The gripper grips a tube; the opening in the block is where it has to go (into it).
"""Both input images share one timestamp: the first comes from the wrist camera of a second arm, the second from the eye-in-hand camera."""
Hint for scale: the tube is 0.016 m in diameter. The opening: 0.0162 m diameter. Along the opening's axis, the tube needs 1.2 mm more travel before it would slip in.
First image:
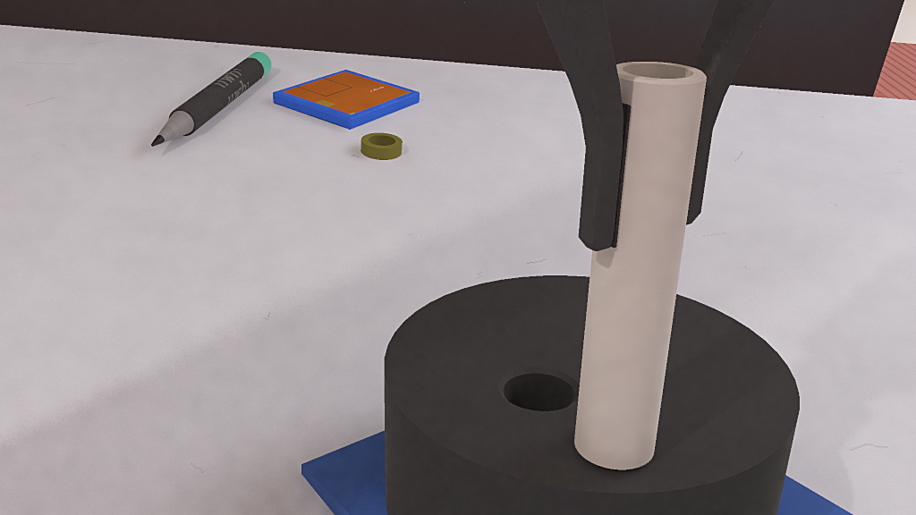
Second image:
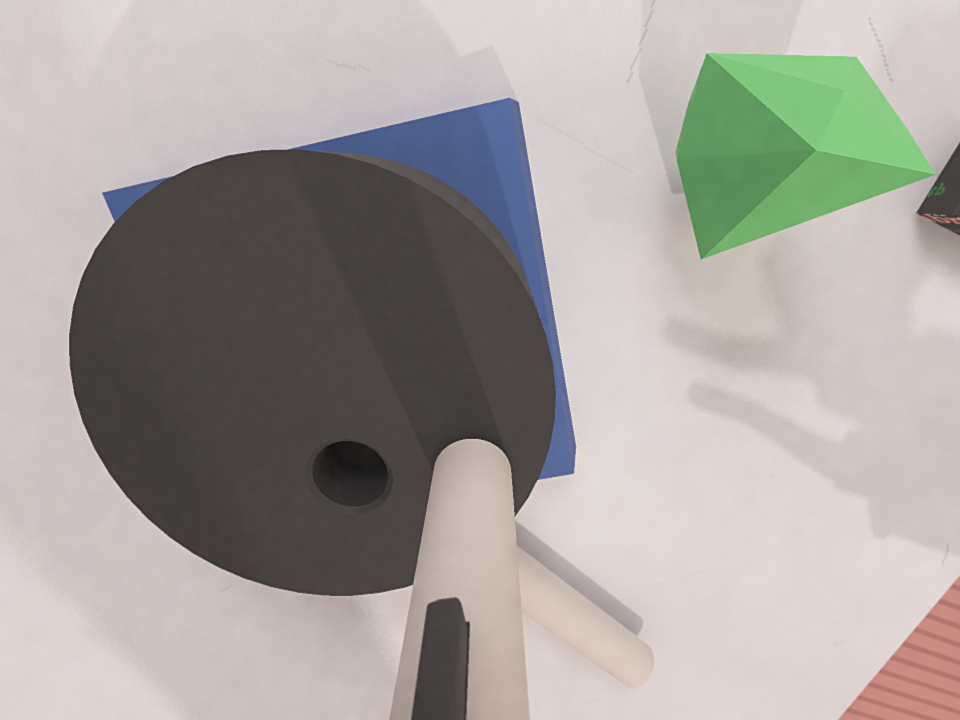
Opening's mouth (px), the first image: [539, 388]
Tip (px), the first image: [614, 444]
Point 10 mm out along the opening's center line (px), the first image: [542, 349]
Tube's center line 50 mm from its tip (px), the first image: [641, 214]
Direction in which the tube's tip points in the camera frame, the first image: [-0.02, 0.91, 0.41]
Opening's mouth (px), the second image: [349, 477]
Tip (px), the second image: [472, 473]
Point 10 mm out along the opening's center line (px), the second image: [336, 506]
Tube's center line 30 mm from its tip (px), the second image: [467, 579]
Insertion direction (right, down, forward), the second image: [0.01, -0.35, 0.94]
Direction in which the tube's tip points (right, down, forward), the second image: [0.01, -0.34, 0.94]
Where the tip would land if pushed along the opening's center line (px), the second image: [472, 469]
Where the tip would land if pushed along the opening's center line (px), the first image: [613, 449]

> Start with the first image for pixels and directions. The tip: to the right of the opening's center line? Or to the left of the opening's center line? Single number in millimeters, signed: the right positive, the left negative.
16.8

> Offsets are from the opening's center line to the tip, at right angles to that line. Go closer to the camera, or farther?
Farther.

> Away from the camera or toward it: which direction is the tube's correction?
Away from the camera.

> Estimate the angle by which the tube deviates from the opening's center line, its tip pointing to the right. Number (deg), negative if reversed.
0

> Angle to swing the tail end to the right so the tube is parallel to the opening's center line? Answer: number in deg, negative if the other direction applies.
0

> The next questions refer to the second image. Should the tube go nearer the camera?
No
